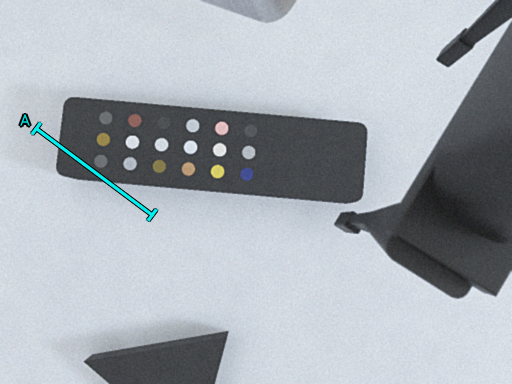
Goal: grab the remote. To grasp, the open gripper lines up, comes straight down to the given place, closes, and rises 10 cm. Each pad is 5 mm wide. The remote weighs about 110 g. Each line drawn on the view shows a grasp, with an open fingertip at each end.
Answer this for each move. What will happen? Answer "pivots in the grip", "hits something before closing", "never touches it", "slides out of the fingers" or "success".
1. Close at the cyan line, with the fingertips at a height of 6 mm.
slides out of the fingers
